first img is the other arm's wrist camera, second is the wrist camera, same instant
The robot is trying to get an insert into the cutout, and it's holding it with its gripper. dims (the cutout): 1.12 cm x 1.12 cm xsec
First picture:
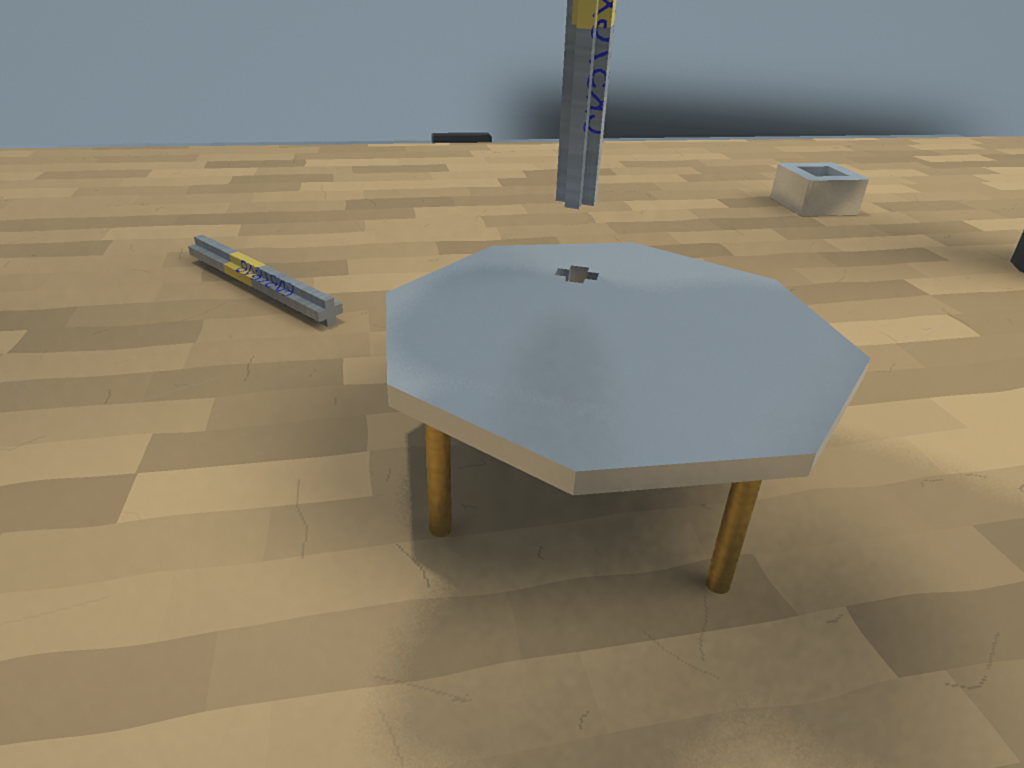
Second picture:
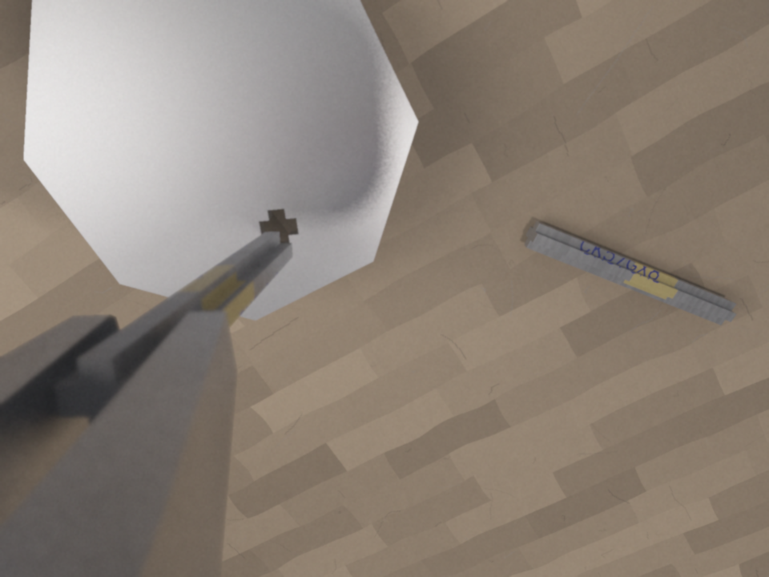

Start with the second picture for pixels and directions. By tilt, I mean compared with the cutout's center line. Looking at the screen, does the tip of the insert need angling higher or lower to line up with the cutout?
Higher

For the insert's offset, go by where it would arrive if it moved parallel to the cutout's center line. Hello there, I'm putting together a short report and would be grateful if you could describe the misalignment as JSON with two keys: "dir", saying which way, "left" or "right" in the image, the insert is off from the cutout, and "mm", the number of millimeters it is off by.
{"dir": "right", "mm": 2.1}

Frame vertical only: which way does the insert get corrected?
Toward the top

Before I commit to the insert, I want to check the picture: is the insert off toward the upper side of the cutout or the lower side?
It's off toward the lower side in the picture.

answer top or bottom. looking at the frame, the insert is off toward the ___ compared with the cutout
bottom

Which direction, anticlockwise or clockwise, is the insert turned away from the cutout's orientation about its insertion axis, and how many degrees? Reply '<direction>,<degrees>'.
clockwise,3.8

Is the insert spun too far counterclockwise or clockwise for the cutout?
Clockwise
